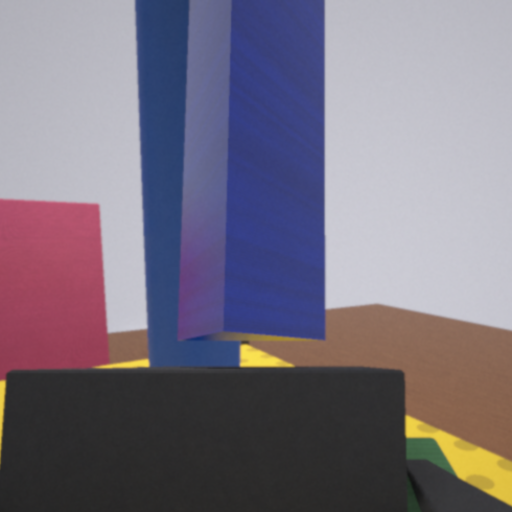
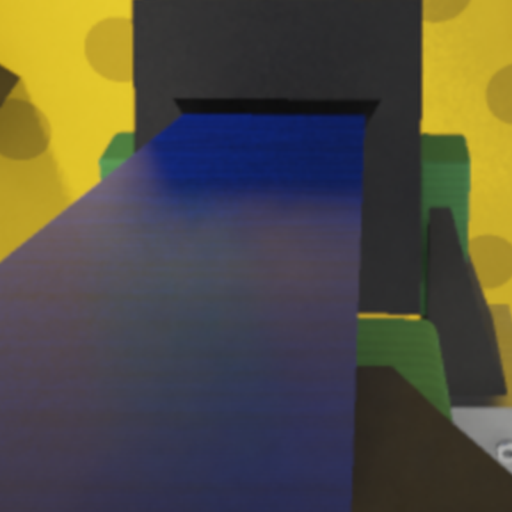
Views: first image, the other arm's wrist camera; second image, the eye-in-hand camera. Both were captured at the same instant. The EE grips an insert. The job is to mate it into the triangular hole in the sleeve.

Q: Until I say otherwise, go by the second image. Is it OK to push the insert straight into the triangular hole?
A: Yes. It's lined up and straight, so guide it straight in.
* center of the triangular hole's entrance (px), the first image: [244, 367]
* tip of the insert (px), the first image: [243, 338]
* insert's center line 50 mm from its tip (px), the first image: [249, 74]
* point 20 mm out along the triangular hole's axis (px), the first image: [246, 256]
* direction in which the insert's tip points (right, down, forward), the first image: [0.00, 0.99, -0.11]
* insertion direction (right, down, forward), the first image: [0.00, 0.99, -0.11]
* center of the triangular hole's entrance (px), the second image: [277, 158]
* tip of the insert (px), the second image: [273, 166]
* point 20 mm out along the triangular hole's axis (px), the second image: [264, 185]
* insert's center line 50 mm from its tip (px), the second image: [229, 260]
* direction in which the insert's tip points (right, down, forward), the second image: [0.02, -0.08, 1.00]
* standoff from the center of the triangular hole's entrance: 5.2 mm
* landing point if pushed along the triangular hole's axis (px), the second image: [276, 160]
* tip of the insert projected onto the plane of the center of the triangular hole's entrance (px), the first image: [243, 367]
